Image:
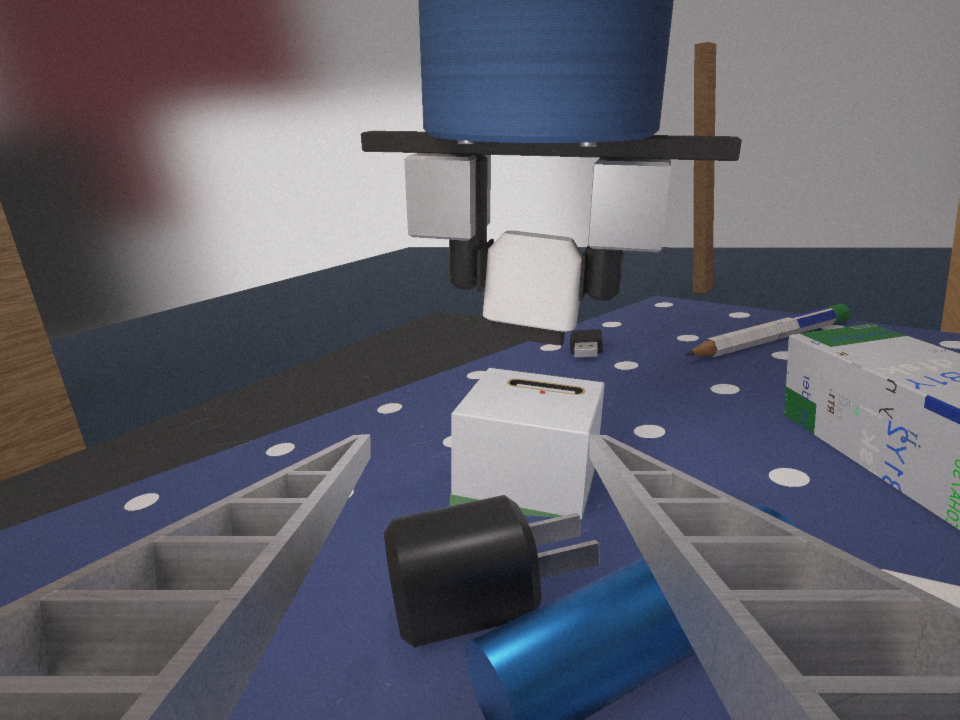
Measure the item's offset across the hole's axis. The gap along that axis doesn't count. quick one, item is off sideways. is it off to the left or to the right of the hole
to the left
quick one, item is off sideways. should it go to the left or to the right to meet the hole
to the right
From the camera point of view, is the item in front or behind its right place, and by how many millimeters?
Behind, 6 mm
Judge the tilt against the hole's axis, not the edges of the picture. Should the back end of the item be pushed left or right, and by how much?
Left, 3°
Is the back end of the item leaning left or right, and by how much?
Right, 3°
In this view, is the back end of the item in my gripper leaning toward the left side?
No
